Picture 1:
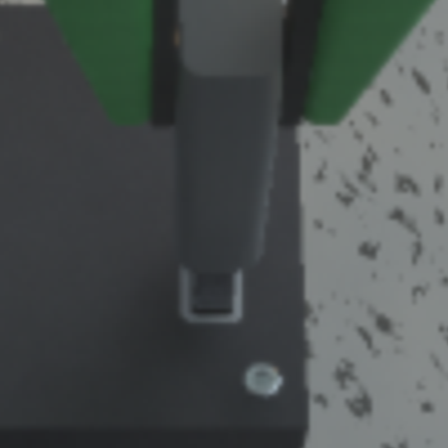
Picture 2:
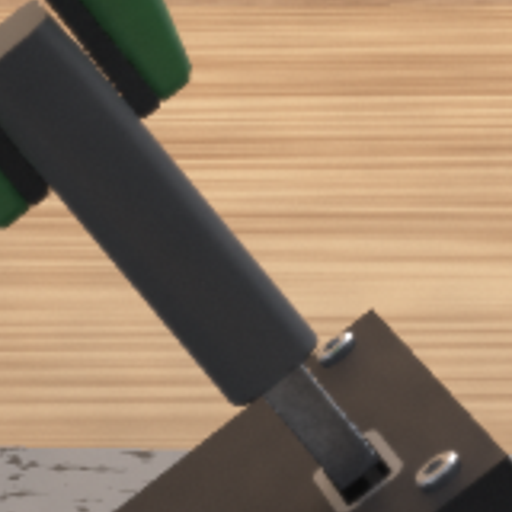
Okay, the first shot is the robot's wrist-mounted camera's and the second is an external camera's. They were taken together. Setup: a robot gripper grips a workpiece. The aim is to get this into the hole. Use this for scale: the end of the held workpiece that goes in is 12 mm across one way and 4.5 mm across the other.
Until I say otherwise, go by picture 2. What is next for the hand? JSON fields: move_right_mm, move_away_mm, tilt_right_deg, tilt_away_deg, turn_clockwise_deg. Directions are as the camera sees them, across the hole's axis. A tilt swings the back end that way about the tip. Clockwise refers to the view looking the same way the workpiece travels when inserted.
{"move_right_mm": -0.1, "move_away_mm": 0.2, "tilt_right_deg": 1, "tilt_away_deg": 0, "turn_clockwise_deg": 0}
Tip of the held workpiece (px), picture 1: (213, 263)
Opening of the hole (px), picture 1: (211, 267)
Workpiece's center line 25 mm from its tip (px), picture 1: (220, 155)
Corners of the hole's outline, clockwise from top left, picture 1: (189, 220), (231, 220), (233, 315), (190, 315)
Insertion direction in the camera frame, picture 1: [0.00, 0.32, 0.95]
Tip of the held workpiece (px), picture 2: (349, 459)
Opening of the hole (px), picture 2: (357, 471)
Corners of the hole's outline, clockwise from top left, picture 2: (322, 470), (365, 436), (393, 472), (348, 508)
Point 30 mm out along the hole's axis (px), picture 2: (155, 222)
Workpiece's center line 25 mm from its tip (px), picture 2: (179, 254)
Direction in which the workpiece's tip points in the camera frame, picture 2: [0.64, 0.74, 0.20]
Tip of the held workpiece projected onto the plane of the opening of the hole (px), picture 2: (359, 471)
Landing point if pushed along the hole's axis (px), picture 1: (212, 268)
